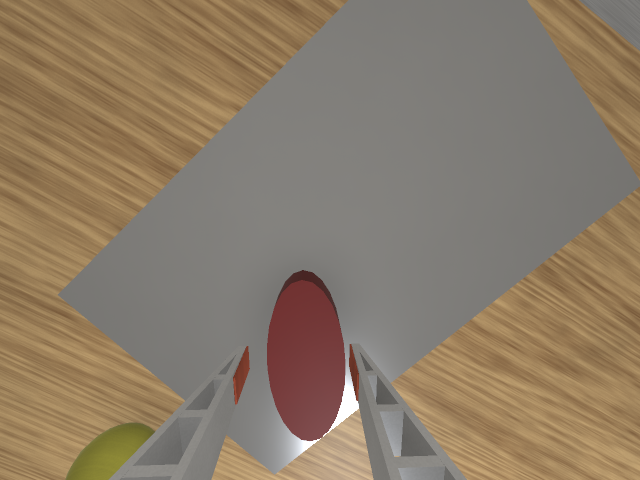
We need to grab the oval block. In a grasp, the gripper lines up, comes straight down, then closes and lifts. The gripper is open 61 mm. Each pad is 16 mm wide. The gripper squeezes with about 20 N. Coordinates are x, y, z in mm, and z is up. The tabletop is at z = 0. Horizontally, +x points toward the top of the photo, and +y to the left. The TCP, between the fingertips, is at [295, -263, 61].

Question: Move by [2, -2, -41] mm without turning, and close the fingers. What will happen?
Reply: It's held firmly, and lifts cleanly.

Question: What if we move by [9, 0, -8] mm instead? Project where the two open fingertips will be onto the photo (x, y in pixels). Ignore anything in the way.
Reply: [251, 336] and [347, 334]

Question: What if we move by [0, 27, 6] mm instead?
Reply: [200, 364] and [305, 362]

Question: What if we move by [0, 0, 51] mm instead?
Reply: [217, 438] and [367, 433]

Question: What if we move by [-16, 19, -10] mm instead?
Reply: [225, 370] and [318, 367]
